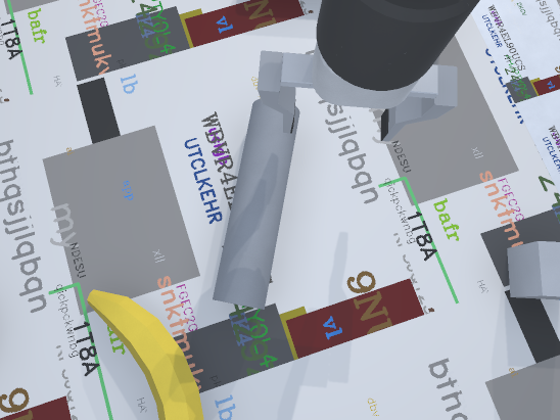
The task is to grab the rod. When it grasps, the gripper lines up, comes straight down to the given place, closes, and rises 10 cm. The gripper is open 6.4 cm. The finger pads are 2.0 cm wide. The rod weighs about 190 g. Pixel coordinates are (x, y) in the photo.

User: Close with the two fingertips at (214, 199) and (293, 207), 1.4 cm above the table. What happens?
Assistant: It's held firmly, and lifts cleanly.
